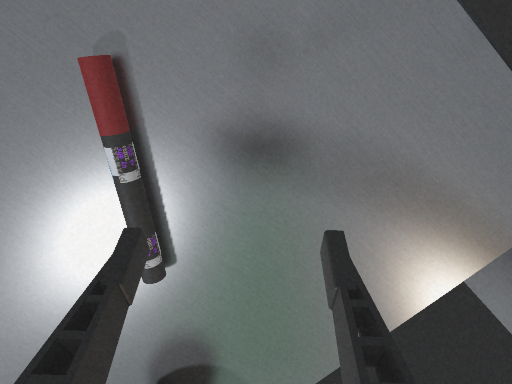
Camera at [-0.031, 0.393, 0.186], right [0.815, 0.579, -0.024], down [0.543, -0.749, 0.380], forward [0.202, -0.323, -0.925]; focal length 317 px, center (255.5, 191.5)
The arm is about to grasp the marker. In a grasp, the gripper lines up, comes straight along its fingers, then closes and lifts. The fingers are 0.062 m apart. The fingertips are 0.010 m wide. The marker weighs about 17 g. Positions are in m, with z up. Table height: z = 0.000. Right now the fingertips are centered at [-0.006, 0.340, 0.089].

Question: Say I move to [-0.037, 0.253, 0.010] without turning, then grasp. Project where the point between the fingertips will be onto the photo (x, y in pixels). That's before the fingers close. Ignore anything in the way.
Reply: [131, 245]

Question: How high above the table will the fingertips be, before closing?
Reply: 0.010 m

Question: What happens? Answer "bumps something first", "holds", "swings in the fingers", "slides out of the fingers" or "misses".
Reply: holds
